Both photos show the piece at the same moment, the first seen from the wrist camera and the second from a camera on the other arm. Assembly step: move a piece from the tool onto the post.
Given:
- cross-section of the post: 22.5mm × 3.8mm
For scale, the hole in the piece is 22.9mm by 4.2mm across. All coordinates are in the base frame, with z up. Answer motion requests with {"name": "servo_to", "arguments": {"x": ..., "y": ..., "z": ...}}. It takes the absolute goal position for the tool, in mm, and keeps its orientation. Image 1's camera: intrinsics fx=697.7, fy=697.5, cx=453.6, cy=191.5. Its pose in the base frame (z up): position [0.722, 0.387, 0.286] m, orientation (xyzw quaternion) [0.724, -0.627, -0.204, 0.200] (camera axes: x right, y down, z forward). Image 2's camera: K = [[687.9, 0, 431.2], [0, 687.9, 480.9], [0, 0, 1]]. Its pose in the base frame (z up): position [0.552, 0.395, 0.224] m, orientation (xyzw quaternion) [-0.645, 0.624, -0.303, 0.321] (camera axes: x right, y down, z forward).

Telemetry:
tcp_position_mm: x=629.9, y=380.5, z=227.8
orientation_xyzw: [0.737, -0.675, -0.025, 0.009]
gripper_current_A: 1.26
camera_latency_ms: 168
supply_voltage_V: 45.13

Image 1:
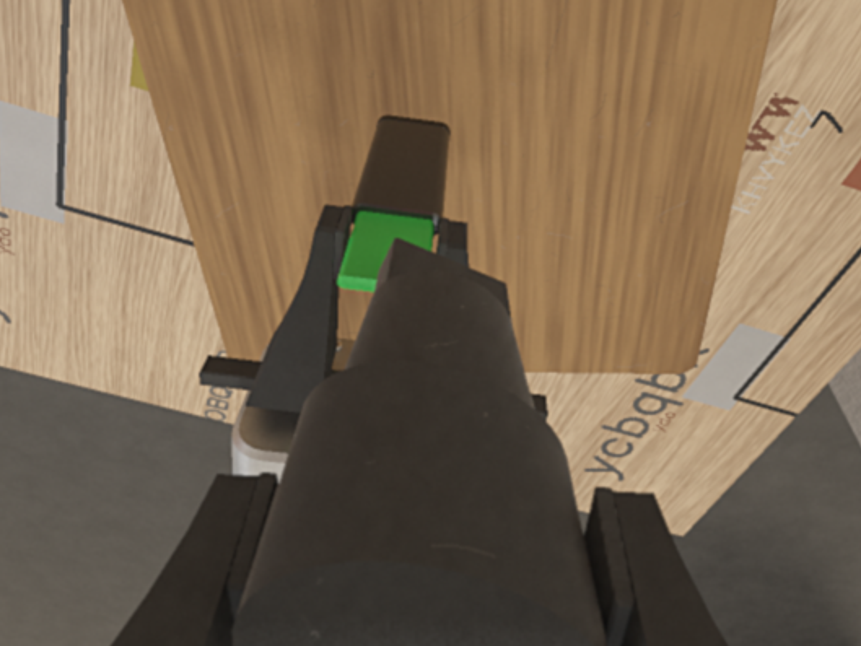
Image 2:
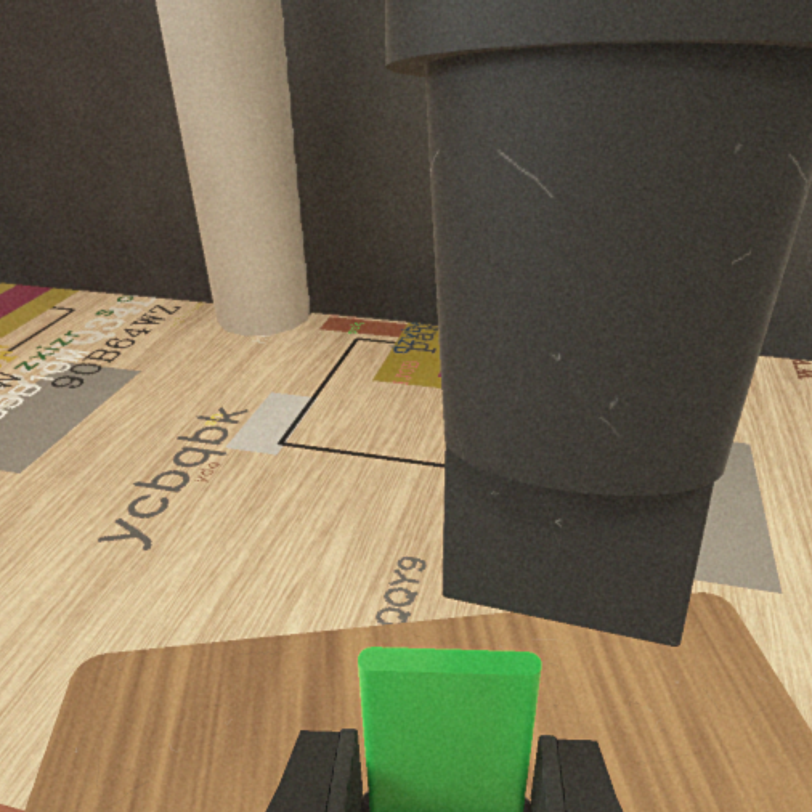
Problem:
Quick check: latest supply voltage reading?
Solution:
45.13 V
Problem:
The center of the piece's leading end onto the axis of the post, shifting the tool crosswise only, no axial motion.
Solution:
{"name": "servo_to", "arguments": {"x": 622.3, "y": 394.7, "z": 228.6}}
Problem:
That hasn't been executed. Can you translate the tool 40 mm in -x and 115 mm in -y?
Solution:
{"name": "servo_to", "arguments": {"x": 589.9, "y": 265.5, "z": 227.8}}
